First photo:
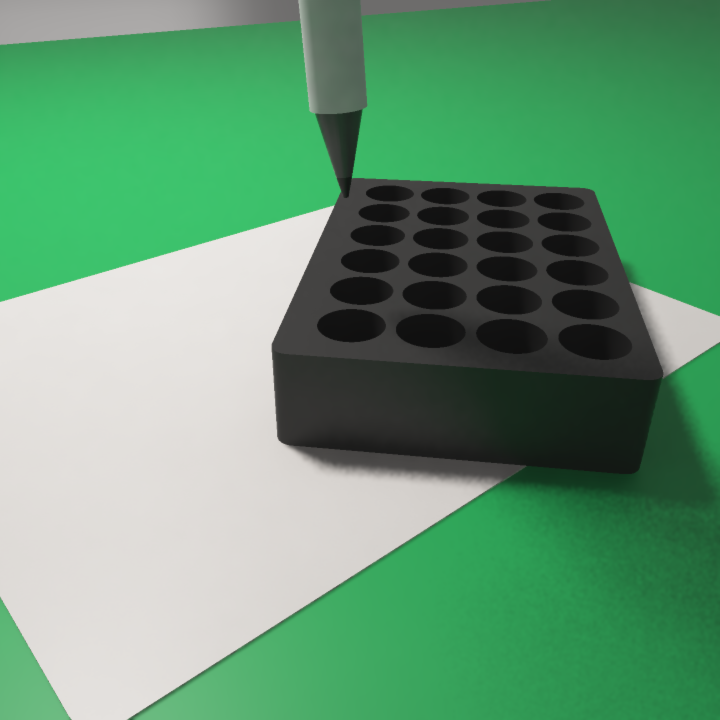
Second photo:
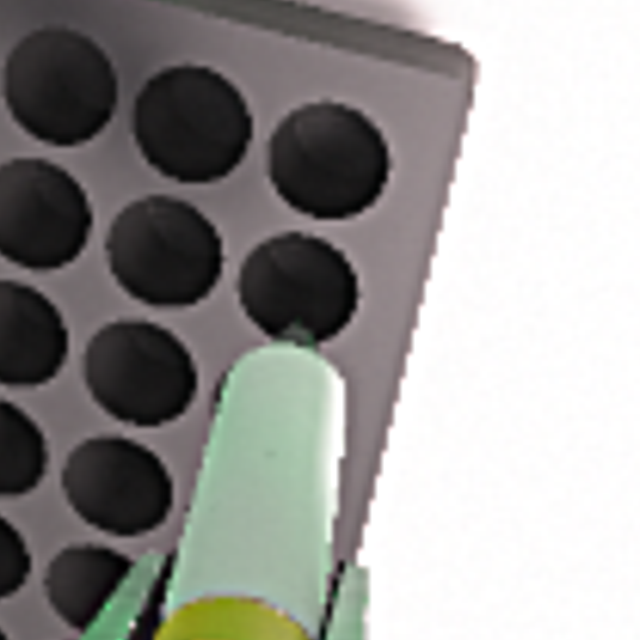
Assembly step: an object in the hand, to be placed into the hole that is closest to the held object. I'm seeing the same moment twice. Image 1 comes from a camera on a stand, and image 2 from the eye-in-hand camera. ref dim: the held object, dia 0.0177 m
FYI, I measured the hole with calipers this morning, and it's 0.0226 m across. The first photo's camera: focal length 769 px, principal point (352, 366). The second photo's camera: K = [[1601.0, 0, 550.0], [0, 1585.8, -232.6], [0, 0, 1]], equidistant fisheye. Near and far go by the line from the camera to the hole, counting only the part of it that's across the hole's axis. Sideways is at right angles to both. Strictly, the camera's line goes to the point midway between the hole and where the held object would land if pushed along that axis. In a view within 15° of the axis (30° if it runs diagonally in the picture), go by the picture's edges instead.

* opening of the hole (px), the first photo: (361, 290)
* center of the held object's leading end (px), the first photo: (345, 197)
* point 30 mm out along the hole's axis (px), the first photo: (362, 209)
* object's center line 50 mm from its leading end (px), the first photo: (331, 29)
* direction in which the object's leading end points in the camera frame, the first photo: [0.08, 0.87, 0.49]
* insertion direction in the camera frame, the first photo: [0.00, 0.85, 0.53]
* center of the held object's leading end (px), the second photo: (299, 325)
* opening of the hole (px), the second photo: (297, 289)
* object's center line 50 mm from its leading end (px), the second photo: (271, 468)
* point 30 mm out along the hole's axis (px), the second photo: (270, 345)
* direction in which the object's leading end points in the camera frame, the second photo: [-0.07, -0.06, 1.00]
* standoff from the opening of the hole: 37 mm
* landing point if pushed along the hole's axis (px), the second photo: (329, 257)
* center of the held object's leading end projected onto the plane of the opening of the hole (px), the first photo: (346, 299)

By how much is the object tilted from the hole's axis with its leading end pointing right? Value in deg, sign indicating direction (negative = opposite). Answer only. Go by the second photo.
-5.1

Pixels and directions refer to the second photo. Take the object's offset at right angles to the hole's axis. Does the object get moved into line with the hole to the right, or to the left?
left

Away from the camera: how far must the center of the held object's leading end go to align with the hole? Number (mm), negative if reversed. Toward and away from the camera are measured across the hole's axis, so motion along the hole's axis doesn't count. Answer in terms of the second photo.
9

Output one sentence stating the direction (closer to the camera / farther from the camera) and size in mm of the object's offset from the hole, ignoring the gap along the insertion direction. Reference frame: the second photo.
The object is 9 mm closer to the camera.

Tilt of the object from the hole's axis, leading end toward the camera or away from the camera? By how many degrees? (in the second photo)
toward, 1.1°

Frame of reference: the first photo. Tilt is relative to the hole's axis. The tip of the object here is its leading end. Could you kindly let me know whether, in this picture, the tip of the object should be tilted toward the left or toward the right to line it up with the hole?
The tip should be tilted toward the left.

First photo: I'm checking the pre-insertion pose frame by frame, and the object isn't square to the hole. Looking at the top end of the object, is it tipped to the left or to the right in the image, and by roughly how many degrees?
To the left, about 4.4°

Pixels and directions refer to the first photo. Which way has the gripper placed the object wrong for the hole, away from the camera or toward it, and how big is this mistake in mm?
Toward the camera, 7 mm.
